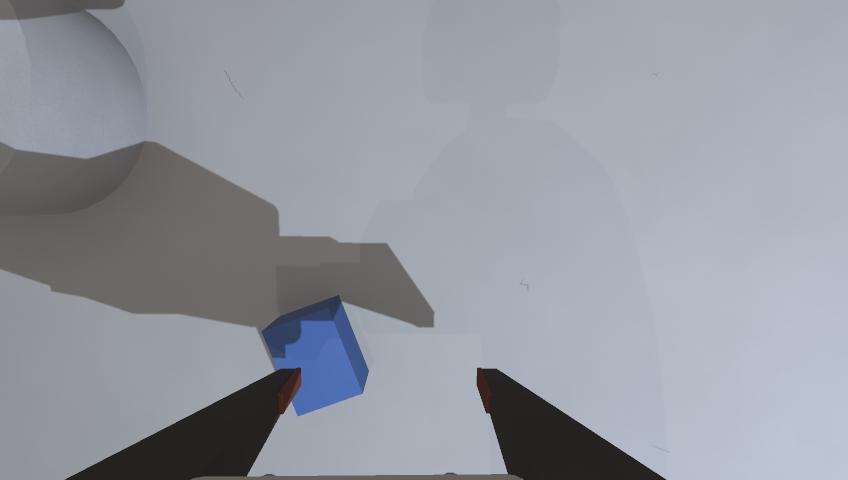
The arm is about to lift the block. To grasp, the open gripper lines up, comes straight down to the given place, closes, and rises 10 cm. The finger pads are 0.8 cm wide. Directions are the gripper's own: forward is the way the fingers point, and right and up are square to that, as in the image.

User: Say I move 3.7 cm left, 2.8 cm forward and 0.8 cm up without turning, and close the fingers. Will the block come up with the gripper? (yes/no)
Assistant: yes

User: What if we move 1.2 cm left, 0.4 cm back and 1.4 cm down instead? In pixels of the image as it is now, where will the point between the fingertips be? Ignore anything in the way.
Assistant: [359, 413]

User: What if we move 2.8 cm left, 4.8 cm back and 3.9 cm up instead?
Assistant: [261, 323]

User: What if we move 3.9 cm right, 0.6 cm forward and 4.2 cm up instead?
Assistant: [485, 271]

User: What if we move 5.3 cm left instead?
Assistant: [257, 376]

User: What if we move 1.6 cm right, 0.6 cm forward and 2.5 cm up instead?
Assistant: [429, 311]
